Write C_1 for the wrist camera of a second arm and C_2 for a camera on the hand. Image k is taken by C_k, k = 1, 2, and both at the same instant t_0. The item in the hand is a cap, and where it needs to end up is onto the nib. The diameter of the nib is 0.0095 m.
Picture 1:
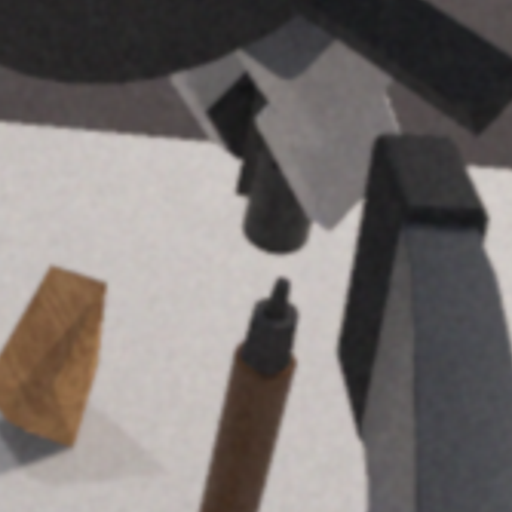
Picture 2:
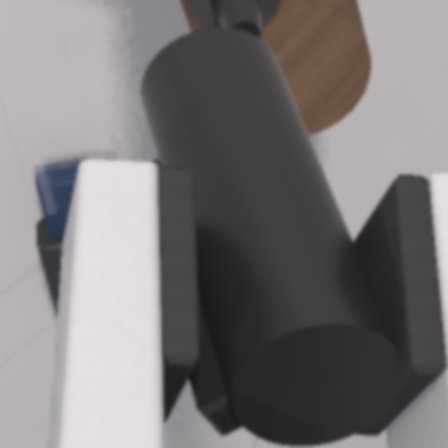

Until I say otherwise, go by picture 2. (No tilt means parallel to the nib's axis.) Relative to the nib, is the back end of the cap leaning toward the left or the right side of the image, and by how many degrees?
Toward the right side, 4 degrees

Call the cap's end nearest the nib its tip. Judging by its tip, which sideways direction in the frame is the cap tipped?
Left

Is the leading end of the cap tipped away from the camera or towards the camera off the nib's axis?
Towards

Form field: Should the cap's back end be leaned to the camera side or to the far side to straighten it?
The back end should be leaned 8° to the camera side.
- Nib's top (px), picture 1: (283, 281)
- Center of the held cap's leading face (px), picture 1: (275, 231)
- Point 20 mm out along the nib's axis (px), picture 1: (304, 190)
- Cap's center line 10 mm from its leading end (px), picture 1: (285, 190)
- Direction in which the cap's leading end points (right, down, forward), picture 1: [-0.09, 0.75, 0.65]
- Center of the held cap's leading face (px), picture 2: (209, 82)
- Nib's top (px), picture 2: (245, 34)
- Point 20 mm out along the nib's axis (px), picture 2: (277, 155)
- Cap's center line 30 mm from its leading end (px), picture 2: (298, 332)
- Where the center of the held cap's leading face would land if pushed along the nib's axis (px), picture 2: (198, 34)
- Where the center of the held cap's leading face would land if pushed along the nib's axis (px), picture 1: (267, 268)
